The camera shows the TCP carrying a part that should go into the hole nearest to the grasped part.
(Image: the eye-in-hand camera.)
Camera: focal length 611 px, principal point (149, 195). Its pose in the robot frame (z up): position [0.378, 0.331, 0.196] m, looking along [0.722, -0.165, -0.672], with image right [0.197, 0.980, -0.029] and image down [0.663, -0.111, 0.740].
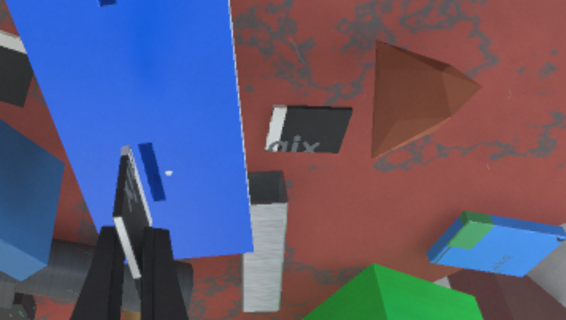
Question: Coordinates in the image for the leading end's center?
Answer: (137, 184)
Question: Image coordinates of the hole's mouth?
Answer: (152, 173)
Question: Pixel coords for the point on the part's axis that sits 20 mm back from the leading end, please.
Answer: (133, 228)
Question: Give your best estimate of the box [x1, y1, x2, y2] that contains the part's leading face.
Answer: [121, 144, 151, 221]
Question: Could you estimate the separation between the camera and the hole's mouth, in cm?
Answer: 19.2 cm
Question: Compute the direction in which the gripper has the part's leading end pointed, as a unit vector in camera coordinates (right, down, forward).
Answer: [0.03, -0.54, 0.84]
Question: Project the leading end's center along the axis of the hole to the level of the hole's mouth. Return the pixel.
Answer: (140, 127)
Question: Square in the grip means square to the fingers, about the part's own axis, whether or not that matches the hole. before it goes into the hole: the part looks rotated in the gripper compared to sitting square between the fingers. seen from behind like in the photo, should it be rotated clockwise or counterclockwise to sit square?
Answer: clockwise
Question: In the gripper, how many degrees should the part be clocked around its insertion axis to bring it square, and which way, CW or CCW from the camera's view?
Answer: 17° CW
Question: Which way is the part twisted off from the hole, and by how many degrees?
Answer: Counterclockwise, 3°
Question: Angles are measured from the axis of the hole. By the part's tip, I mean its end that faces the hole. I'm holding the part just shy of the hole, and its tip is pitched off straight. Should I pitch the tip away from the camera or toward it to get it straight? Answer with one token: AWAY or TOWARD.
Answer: TOWARD
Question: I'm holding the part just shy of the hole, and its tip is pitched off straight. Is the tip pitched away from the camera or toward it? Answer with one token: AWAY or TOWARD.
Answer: AWAY
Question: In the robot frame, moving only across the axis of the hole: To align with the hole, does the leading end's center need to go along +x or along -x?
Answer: +x
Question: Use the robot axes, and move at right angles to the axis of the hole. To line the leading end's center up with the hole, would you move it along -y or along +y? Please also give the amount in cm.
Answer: 0.03 cm -y
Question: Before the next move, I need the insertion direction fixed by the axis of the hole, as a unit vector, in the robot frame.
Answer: [0.00, 0.00, -1.00]
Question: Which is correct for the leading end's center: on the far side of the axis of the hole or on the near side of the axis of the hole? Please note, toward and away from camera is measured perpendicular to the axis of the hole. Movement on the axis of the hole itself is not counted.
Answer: near side
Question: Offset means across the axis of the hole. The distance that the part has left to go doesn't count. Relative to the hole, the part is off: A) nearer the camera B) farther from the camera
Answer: A
